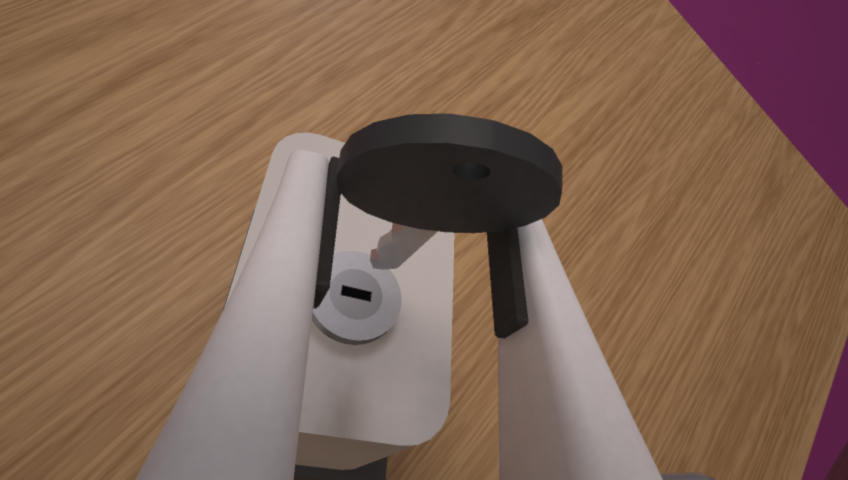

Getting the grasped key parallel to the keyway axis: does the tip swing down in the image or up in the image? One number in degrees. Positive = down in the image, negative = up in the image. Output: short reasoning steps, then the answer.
Tip at [378, 264]
50 mm back along its center line: [465, 165]
If it were straight, that would be at [506, 83]
The difference has a component of 82.4 px down in the image
At about 6.3 px/mm, that's 82.4 / 6.3 = 13.1 mm
Its tail end leans asin(13.1 / 50) = 15° that way, so its tip points up in the image
Final answer: +15

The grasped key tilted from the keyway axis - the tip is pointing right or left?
Right
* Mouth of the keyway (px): [356, 293]
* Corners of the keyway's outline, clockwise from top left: [342, 284], [371, 291], [370, 302], [340, 295]
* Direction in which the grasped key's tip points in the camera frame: [-0.28, 0.26, 0.93]
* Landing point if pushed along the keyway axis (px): [356, 295]
